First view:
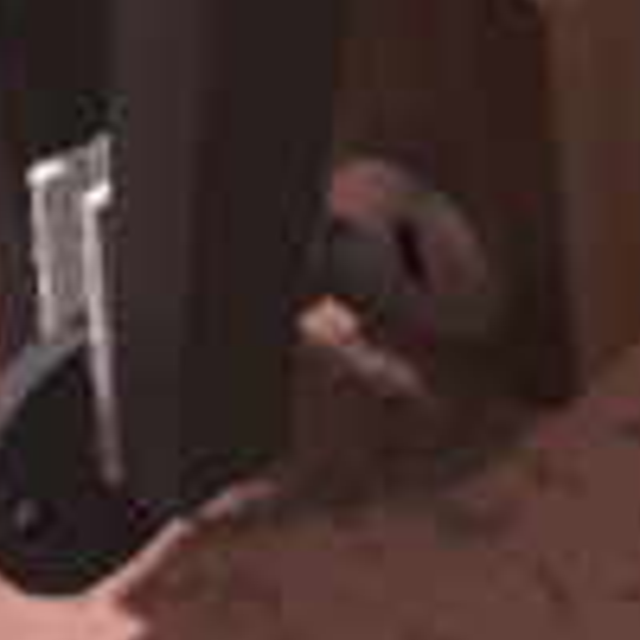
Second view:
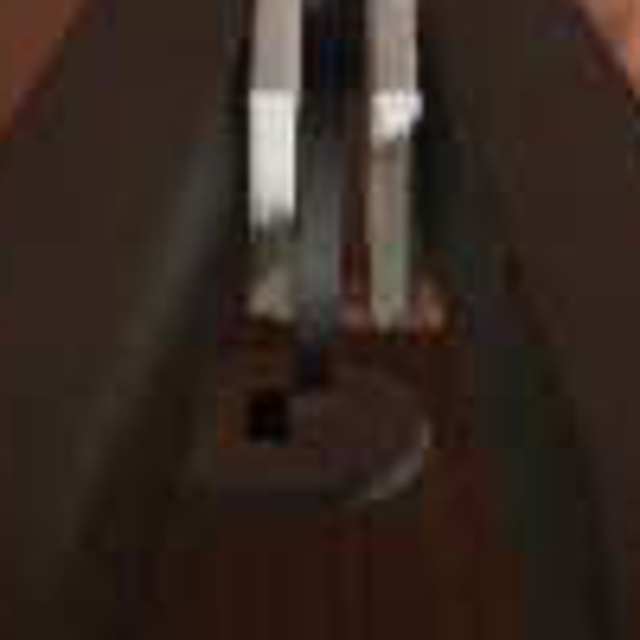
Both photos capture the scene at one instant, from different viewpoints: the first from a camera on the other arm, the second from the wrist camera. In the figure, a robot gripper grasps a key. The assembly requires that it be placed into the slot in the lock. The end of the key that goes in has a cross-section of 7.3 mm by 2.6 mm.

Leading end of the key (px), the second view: (310, 408)
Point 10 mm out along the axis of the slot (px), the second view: (268, 287)
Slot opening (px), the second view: (269, 416)
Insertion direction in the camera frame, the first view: [0.59, -0.59, 0.55]
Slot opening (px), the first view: (410, 251)
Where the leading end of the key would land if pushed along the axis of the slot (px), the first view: (386, 221)
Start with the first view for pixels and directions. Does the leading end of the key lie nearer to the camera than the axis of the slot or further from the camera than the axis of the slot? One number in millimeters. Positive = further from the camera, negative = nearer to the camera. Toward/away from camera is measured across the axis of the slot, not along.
0
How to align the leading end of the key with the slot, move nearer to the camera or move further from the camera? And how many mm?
0 mm
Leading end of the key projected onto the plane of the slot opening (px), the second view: (310, 433)
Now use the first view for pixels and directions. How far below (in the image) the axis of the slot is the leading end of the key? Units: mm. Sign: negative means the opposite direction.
-4
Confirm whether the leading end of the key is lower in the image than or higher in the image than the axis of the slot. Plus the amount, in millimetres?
4 mm higher
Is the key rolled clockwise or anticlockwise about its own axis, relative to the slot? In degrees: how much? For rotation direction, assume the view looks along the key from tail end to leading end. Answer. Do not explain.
0 deg
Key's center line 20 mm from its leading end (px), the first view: (224, 347)
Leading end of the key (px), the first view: (373, 232)
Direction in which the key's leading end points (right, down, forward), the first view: [0.63, -0.58, 0.52]
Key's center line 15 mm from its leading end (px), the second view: (321, 207)
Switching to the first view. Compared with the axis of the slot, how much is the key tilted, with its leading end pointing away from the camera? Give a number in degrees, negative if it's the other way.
-2
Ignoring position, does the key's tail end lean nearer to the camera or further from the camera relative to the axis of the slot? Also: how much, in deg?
2 deg further
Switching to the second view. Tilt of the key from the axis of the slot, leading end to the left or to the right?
Left
